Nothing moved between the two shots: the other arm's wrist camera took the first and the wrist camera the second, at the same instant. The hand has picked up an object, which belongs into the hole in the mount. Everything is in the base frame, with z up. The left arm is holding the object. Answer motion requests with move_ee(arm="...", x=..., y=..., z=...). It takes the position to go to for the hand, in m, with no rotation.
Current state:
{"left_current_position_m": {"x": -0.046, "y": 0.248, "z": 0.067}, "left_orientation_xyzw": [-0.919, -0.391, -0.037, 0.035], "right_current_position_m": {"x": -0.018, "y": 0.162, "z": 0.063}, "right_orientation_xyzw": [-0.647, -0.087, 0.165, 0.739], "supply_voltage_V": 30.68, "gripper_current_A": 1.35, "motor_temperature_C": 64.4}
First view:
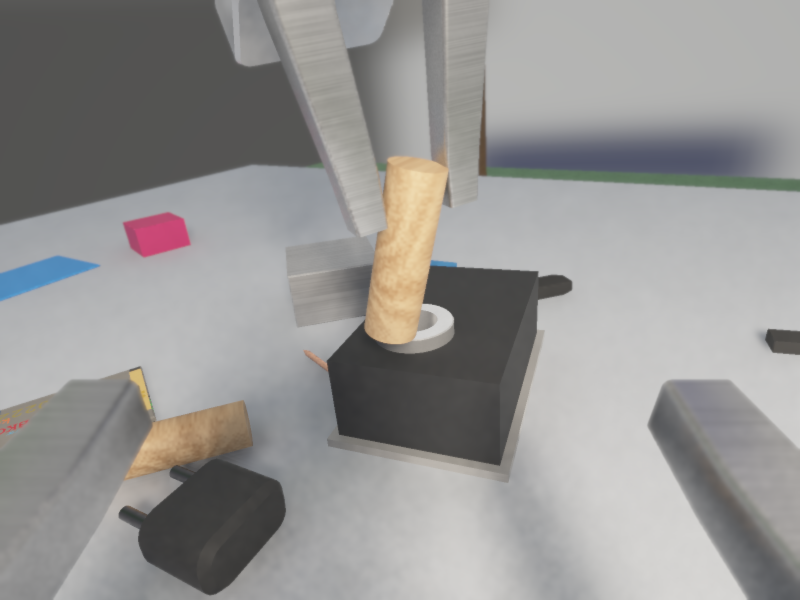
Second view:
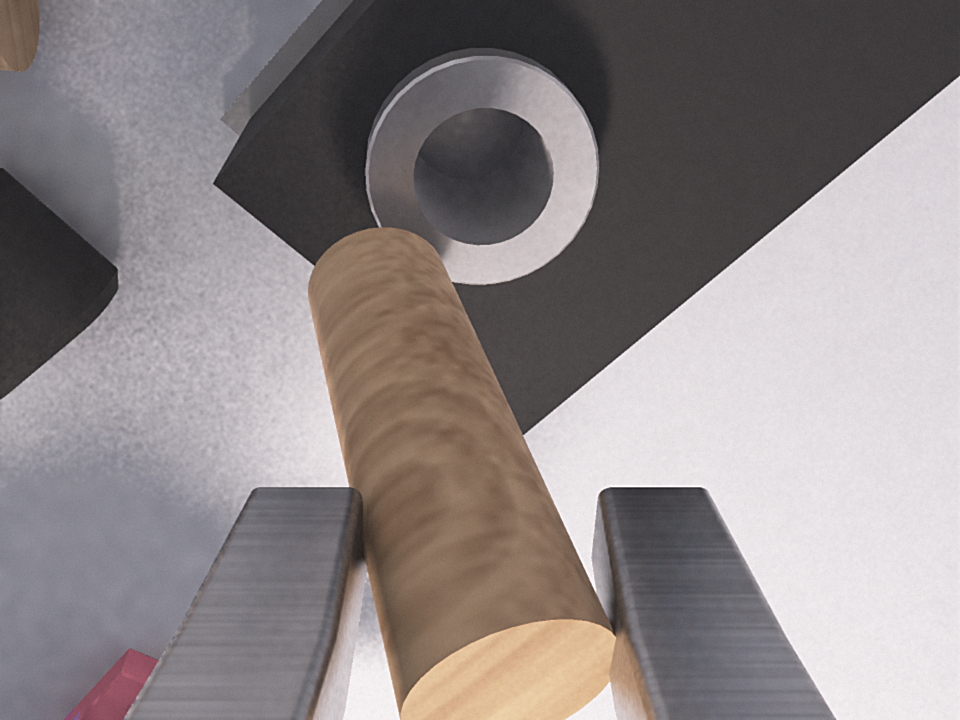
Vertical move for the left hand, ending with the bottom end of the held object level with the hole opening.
move_ee(arm="left", x=-0.046, y=0.248, z=0.061)

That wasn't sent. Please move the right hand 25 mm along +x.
move_ee(arm="right", x=0.007, y=0.162, z=0.063)
